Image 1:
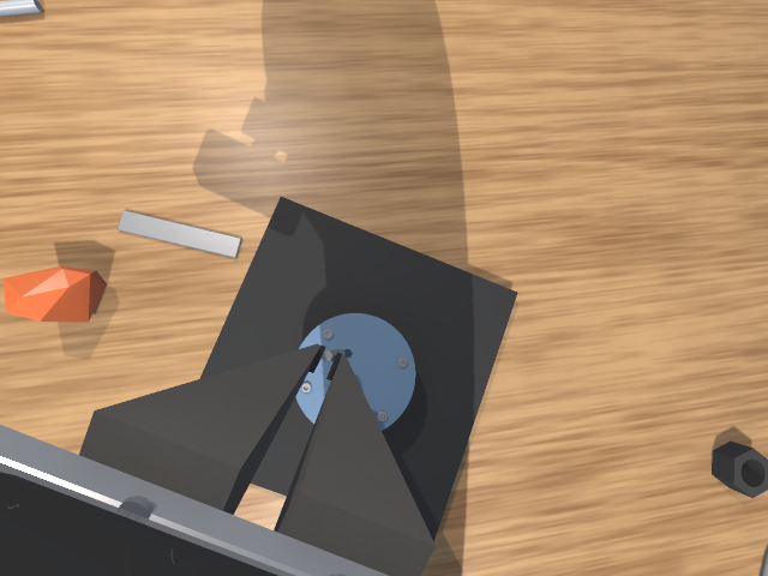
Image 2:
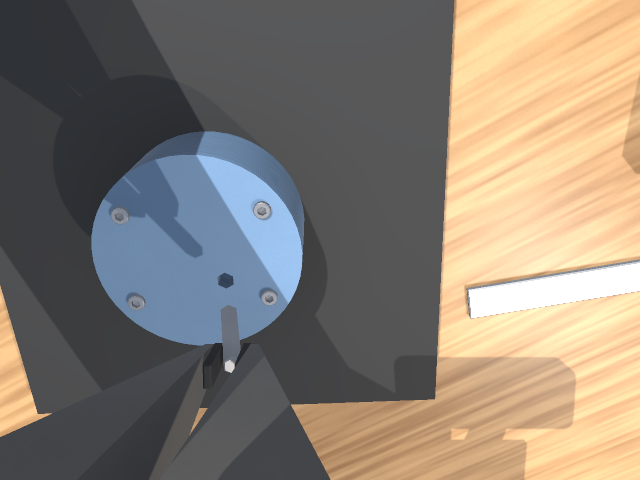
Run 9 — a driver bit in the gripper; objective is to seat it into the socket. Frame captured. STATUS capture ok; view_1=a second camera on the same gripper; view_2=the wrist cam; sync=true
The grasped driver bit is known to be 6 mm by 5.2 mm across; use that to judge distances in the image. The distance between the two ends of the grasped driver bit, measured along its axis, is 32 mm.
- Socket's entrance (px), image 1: (347, 353)
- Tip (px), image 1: (340, 353)
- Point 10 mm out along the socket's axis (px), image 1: (347, 355)
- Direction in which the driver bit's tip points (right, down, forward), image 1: [0.07, 0.15, 0.99]
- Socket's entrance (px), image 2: (225, 280)
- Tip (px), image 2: (228, 312)
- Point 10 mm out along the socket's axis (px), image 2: (221, 293)
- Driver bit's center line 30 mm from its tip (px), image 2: (232, 362)
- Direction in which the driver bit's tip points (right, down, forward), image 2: [-0.19, -0.37, 0.91]
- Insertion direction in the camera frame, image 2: [-0.01, -0.40, 0.92]
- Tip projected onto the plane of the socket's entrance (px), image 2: (237, 281)
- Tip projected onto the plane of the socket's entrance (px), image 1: (341, 350)

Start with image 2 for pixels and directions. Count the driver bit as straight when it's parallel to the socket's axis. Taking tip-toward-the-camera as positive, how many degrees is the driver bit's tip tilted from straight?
-4 degrees

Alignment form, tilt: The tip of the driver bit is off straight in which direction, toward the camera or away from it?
The tip is off straight by 4° away from the camera.

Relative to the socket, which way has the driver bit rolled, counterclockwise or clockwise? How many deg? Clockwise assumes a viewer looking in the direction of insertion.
Clockwise, 2°

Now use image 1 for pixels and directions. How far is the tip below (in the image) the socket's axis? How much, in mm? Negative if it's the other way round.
-2.0

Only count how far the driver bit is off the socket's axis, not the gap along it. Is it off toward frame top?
Yes
